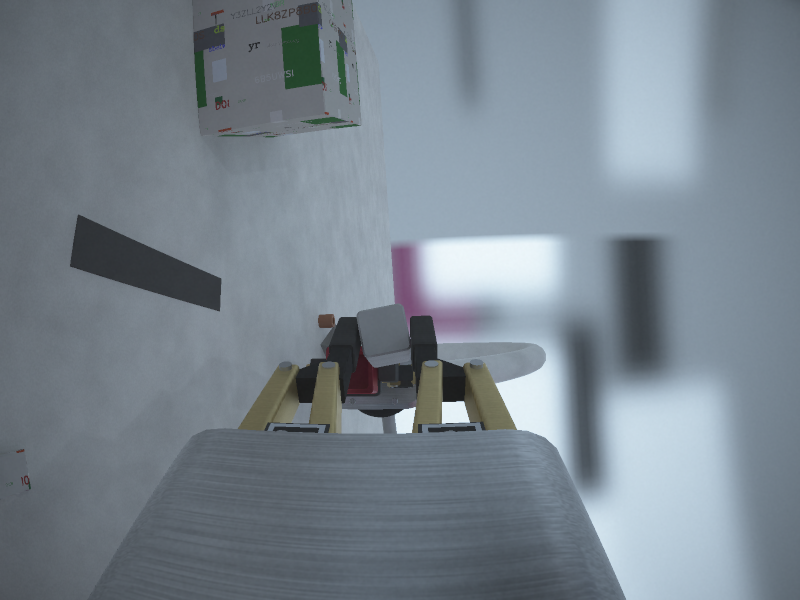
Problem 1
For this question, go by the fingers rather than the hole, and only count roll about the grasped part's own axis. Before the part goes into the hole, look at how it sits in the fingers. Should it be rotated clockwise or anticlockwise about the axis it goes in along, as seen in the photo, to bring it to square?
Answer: It should be rotated clockwise.

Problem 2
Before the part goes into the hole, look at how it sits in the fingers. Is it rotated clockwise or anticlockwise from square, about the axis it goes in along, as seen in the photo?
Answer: It's rotated anticlockwise from square.

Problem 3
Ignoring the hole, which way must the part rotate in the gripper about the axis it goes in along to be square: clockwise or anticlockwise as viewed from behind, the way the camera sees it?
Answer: clockwise

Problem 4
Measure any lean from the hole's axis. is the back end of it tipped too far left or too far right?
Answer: right

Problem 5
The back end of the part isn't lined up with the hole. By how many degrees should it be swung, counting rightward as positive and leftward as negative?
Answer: -2°

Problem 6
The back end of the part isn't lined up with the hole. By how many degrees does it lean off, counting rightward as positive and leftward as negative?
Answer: +2°

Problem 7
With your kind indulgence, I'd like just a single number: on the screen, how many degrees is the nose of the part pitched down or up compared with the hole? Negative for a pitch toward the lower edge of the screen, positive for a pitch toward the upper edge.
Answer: -2°

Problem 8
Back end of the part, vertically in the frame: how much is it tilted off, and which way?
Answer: 2°, up

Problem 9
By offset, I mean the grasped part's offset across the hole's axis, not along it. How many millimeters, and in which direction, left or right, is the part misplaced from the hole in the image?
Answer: 21 mm, right

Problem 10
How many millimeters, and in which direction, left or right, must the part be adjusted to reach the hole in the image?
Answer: 21 mm, left

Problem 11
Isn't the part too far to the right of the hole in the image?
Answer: Yes

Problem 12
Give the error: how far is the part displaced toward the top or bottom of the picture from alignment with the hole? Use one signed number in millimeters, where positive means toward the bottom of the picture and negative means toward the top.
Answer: -12 mm

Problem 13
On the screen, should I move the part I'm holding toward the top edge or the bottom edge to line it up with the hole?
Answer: bottom

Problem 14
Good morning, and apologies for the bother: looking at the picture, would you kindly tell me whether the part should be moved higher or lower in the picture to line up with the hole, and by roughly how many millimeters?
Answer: Lower, by 12 mm

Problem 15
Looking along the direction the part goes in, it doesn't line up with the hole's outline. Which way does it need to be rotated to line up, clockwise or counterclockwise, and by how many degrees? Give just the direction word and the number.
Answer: clockwise 10

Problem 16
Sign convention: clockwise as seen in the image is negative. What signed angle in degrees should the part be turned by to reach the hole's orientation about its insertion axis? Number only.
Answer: -10
